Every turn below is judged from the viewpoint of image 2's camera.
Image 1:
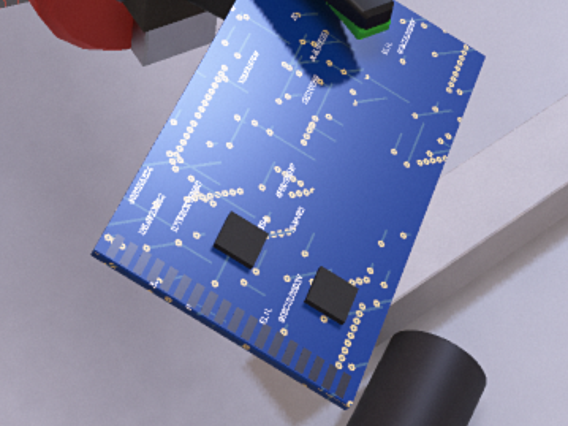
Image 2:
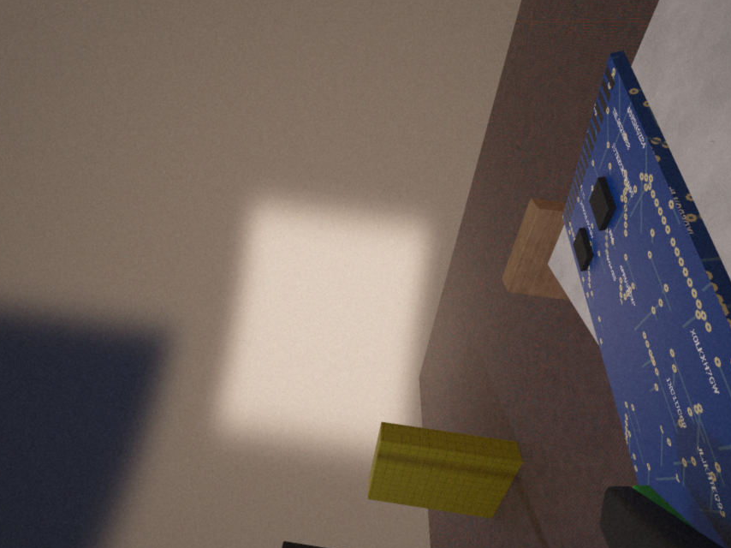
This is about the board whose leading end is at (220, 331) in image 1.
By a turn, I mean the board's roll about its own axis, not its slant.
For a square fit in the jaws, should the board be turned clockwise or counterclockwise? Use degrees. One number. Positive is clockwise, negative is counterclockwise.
18
